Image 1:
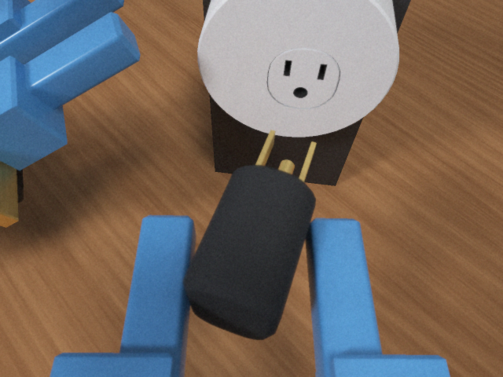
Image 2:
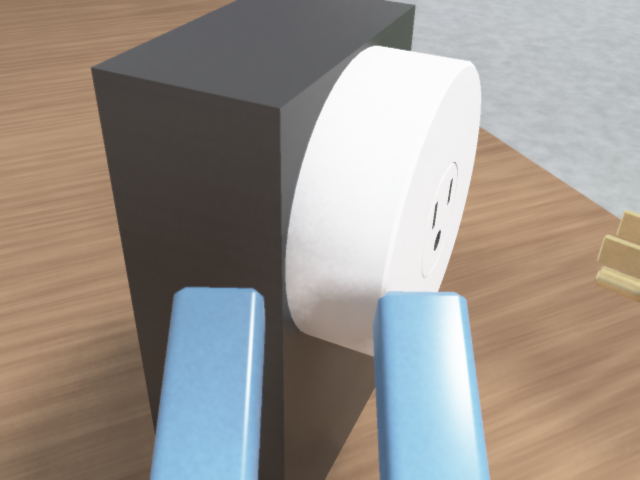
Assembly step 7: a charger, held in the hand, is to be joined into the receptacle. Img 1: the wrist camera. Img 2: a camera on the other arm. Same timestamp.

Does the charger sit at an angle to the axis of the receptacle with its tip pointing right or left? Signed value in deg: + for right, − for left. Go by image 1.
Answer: 13
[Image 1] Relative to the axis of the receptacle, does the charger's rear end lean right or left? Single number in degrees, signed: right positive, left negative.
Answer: -13
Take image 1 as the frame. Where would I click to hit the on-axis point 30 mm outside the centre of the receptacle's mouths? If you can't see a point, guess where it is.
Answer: (298, 142)
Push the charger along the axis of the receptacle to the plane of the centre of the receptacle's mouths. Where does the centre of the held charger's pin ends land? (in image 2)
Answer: (438, 212)
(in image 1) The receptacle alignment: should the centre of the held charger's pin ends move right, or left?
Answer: Right
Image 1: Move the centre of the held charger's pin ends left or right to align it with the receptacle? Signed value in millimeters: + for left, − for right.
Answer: -2
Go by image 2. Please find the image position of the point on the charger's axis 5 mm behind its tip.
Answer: (627, 262)
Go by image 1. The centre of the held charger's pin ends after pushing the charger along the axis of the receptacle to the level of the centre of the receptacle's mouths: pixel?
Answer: (296, 71)
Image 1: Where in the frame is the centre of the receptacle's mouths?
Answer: (302, 81)
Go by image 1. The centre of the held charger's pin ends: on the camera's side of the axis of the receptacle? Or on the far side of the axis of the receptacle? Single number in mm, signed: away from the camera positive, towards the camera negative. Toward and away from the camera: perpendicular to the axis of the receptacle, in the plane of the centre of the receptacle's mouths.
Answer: -4
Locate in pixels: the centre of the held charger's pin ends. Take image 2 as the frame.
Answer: (604, 253)
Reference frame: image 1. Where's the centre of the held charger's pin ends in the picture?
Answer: (290, 152)
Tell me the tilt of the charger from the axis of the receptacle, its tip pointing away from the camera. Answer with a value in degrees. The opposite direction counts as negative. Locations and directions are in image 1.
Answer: 1
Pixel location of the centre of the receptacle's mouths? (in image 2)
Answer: (440, 220)
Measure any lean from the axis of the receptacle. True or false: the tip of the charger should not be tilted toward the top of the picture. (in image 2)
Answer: True
